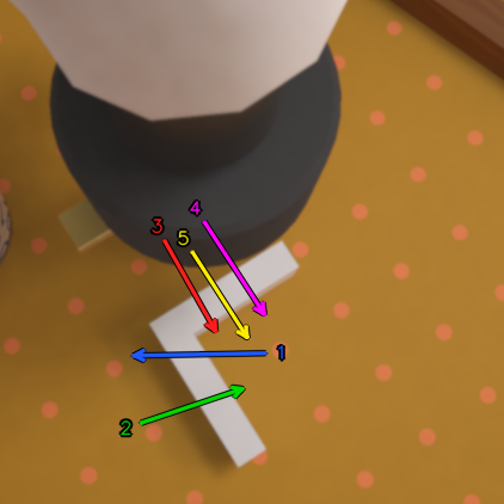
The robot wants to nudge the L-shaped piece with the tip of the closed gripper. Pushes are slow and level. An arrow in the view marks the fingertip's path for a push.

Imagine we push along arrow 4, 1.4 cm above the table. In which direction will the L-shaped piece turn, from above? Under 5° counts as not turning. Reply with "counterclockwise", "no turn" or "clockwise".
clockwise
